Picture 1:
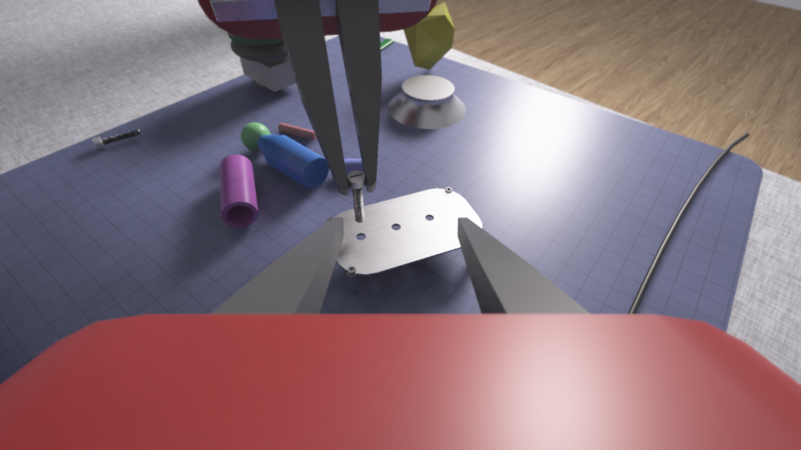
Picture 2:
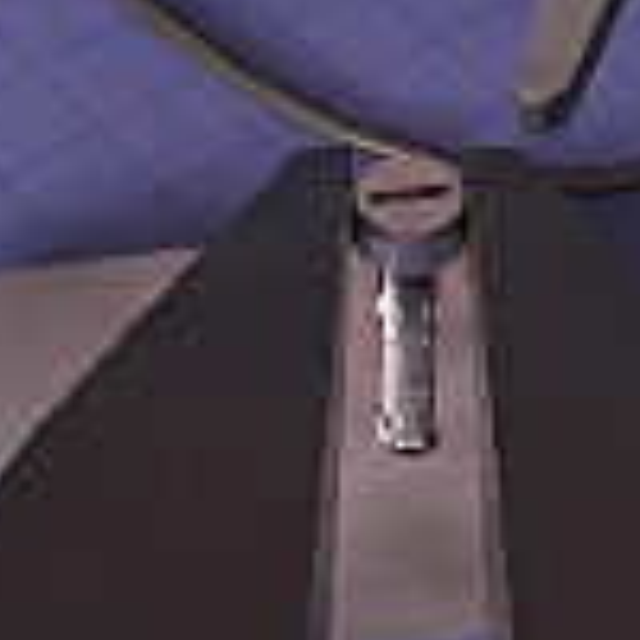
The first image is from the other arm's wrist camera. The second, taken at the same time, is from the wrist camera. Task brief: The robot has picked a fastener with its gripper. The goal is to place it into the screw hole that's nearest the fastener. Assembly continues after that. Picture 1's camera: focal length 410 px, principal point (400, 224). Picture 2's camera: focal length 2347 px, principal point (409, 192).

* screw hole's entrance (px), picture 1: (361, 236)
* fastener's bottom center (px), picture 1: (359, 219)
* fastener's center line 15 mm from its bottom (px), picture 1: (358, 198)
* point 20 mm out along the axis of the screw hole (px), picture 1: (359, 209)
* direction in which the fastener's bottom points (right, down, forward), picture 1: [-0.01, 0.71, 0.71]
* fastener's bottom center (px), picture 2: (407, 428)
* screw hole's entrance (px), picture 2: (411, 432)
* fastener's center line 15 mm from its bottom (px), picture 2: (408, 317)
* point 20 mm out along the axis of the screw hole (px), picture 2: (412, 288)
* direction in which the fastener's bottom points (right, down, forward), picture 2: [-0.01, 0.69, 0.73]
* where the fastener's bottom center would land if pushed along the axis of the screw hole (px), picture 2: (407, 479)
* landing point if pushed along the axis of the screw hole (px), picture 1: (360, 229)
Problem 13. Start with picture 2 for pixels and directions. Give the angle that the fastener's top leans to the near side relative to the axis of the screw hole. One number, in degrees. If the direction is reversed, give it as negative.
0.2
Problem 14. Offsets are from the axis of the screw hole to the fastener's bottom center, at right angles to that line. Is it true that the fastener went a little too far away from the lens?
No
